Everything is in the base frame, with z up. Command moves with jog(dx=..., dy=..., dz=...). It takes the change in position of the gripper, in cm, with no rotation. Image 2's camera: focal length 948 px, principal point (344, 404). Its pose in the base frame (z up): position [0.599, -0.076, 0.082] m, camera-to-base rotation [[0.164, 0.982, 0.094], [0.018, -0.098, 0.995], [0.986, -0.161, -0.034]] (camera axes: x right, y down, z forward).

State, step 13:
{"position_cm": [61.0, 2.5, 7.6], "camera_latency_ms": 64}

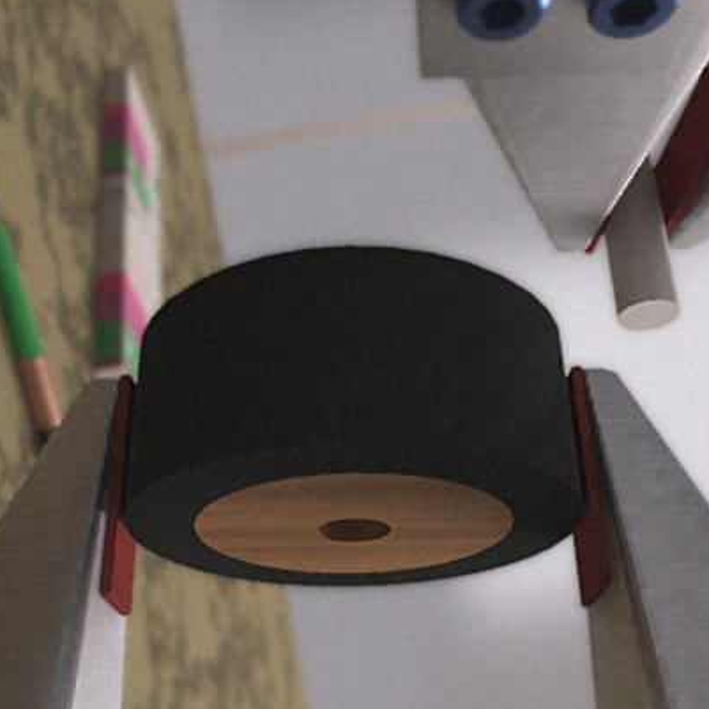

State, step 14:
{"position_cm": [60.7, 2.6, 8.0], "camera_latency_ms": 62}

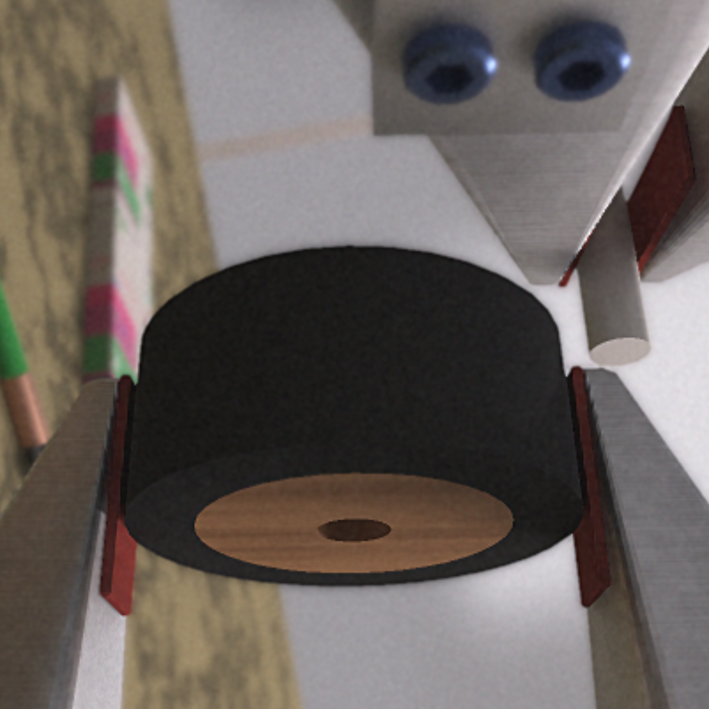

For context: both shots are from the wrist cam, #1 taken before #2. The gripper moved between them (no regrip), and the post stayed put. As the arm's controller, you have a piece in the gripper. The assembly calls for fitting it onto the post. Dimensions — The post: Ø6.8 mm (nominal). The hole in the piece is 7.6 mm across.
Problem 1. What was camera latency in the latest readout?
62 ms
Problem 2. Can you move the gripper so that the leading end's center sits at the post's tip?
jog(dx=0.4, dy=0.0, dz=2.9)
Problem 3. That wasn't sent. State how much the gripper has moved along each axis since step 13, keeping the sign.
[-0.3, 0.1, 0.4]
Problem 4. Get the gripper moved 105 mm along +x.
jog(dx=10.5, dy=0.0, dz=0.0)
